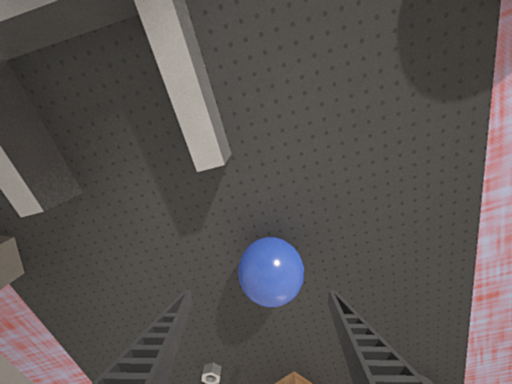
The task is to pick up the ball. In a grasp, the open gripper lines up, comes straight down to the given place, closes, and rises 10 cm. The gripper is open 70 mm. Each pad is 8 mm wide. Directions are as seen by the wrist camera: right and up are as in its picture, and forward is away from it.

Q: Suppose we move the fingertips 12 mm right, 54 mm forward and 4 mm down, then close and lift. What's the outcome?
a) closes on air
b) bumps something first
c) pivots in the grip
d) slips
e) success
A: e
